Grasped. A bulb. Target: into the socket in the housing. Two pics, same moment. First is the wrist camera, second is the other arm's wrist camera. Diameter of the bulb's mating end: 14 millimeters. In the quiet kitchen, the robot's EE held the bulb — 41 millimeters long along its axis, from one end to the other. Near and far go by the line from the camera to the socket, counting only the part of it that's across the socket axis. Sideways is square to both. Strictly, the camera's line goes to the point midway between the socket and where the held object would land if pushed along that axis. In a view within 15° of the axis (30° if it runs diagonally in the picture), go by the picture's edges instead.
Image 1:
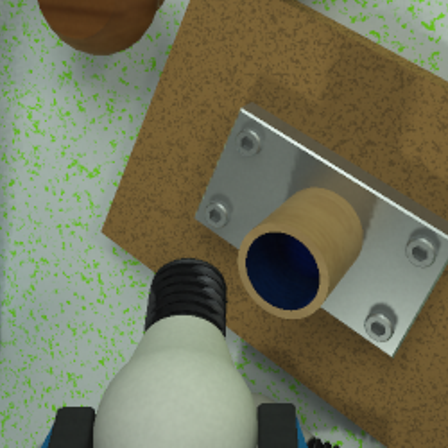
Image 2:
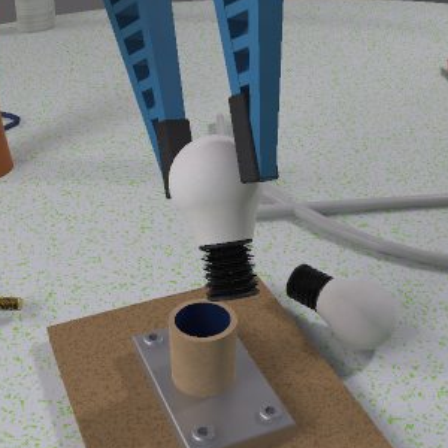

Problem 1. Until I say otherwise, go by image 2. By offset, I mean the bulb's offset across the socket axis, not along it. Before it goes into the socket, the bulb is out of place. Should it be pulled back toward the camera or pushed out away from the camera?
Pushed out
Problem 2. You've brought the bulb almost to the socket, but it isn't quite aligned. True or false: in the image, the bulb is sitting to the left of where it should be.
False
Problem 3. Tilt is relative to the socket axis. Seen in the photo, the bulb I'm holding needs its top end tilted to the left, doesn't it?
No
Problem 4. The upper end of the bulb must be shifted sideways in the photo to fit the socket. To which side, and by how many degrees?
Right, 8.4°
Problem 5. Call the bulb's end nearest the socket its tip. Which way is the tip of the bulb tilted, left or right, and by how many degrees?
Right, 8.4 degrees
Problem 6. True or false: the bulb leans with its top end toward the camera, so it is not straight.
False
